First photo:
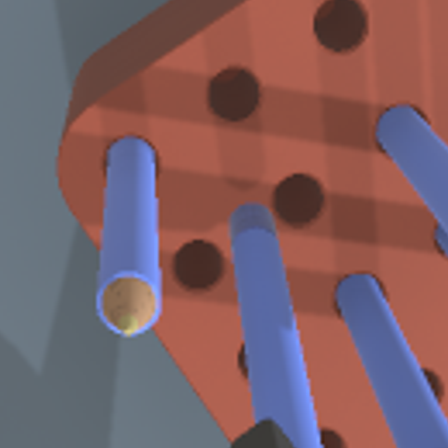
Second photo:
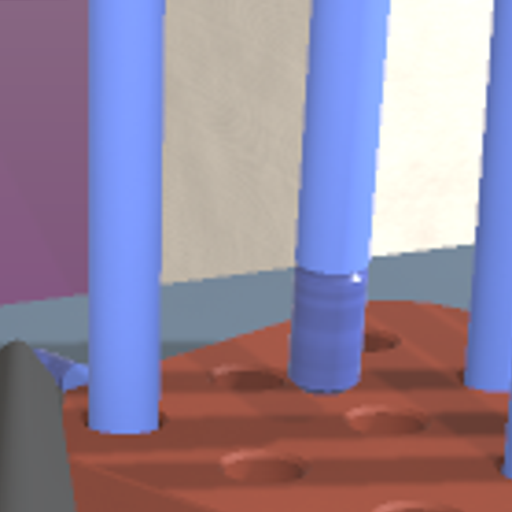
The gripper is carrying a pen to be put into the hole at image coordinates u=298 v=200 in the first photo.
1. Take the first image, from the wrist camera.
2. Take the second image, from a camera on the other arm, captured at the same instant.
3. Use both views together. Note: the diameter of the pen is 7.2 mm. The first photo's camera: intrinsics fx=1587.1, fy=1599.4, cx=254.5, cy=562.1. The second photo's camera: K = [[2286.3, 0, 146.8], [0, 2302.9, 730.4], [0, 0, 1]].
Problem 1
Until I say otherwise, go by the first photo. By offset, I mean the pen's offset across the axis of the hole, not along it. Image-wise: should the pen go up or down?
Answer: Up
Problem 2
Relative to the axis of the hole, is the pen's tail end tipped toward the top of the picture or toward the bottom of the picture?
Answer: Down
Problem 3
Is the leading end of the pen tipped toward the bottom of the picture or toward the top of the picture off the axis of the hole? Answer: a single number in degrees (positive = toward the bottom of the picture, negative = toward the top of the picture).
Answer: -6
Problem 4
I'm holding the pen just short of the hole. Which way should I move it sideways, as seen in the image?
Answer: Right.
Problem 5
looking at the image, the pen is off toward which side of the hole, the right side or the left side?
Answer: the left side
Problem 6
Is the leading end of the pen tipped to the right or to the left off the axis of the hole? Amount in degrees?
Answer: 0 degrees
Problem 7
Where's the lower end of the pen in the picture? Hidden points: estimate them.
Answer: (251, 223)
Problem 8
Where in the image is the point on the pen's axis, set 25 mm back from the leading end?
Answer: (261, 280)
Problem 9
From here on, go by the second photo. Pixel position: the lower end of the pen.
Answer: (322, 384)
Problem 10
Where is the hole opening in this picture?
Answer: (387, 420)
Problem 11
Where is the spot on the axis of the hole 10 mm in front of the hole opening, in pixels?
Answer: (392, 325)
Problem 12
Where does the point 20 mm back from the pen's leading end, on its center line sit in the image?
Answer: (337, 191)
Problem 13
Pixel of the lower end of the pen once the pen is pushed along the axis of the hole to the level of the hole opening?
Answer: (320, 433)
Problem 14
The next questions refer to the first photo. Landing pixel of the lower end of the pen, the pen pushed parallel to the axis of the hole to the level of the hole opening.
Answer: (249, 215)
